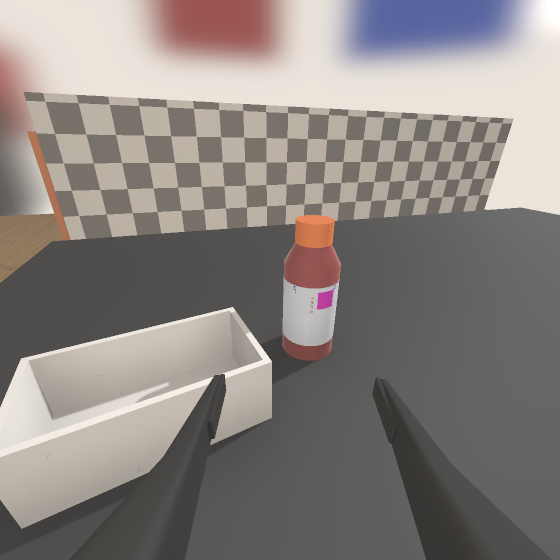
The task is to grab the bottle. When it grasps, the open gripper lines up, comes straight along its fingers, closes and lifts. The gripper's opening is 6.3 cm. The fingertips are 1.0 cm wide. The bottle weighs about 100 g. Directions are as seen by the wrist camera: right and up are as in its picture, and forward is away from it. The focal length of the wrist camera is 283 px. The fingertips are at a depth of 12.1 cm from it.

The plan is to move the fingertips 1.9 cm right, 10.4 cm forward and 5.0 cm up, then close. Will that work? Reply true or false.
true

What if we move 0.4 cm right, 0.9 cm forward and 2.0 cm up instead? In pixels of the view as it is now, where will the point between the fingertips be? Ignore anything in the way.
(307, 333)

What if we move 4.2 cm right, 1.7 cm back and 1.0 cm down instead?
(416, 427)

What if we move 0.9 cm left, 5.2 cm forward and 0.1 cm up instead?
(279, 351)

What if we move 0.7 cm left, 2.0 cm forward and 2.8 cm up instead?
(282, 312)

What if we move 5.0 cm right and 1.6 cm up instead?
(415, 346)

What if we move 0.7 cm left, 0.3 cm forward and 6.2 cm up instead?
(282, 238)

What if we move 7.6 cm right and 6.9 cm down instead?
(477, 545)

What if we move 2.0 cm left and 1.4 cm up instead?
(253, 350)
